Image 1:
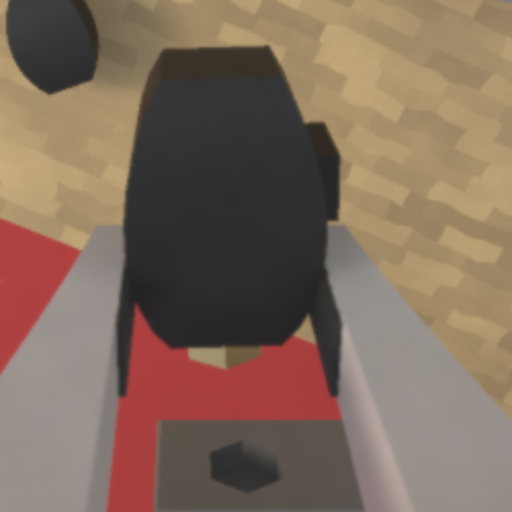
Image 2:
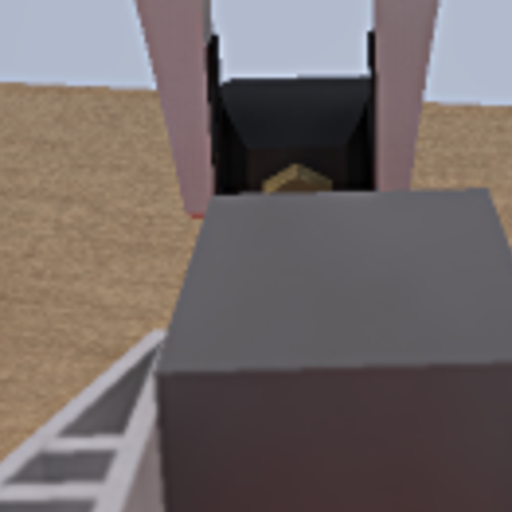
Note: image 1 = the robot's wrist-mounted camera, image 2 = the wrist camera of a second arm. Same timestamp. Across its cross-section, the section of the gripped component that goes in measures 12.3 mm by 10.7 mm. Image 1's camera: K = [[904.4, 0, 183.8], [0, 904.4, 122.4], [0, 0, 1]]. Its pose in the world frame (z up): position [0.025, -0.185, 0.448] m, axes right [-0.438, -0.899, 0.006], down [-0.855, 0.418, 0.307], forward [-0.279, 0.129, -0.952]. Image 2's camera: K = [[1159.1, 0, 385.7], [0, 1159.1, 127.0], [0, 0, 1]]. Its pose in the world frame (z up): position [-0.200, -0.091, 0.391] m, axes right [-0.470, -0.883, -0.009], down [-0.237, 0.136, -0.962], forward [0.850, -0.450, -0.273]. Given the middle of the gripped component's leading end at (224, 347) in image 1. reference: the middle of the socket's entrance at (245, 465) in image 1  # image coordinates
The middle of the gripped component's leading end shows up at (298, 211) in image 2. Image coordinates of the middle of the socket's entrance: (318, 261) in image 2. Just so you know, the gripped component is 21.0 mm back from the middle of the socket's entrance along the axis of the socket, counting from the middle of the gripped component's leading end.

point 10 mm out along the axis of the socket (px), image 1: (246, 410)
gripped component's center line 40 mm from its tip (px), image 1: (218, 89)
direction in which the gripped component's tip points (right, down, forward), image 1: [0.03, 0.95, 0.31]
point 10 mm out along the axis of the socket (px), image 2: (320, 235)
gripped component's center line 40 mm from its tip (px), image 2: (299, 138)
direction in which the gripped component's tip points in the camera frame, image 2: [0.07, 0.27, -0.96]
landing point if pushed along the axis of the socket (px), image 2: (292, 263)
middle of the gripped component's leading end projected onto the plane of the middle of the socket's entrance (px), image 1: (222, 464)

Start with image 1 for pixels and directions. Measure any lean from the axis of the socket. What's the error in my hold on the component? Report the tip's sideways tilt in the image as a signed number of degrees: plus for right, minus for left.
2°

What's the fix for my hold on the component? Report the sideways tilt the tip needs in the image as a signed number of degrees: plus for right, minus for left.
-2°

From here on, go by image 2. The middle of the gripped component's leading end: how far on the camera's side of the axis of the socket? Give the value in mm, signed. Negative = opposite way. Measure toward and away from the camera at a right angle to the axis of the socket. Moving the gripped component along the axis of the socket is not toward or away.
-0.6
